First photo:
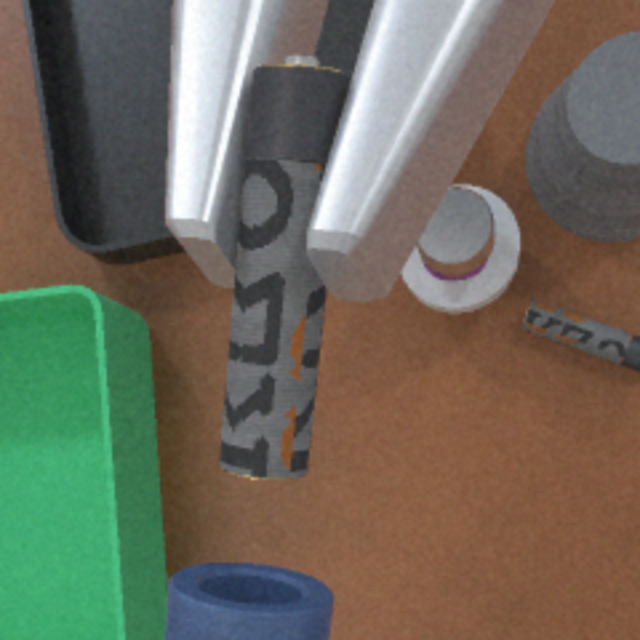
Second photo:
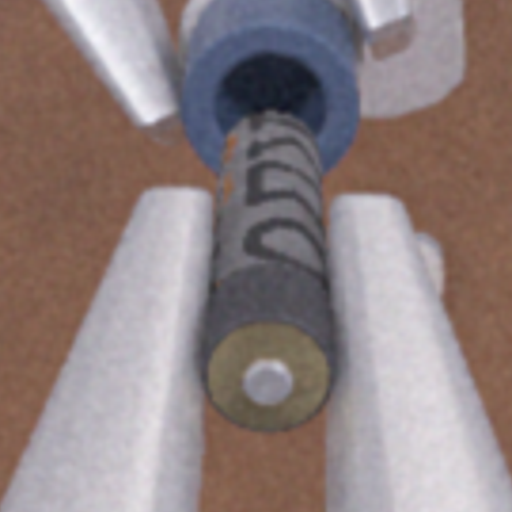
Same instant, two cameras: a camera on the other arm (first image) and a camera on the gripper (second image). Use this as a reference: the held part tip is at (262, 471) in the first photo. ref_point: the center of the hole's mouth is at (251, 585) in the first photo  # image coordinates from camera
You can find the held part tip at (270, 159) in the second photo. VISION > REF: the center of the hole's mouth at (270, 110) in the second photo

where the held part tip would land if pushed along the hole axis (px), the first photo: (251, 585)
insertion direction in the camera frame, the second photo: [0.02, -0.33, 0.94]
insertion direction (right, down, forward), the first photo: [-0.08, 0.96, 0.28]
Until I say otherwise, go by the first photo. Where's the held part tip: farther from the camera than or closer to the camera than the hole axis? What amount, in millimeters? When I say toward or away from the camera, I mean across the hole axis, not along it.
0.0 mm
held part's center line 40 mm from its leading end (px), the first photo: (297, 110)
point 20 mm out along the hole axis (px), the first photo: (267, 423)
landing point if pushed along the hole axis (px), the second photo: (270, 110)
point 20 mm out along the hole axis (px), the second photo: (270, 181)
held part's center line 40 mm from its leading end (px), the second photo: (268, 351)
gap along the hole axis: 14.3 mm
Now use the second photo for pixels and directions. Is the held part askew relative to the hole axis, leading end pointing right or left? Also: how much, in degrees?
0°
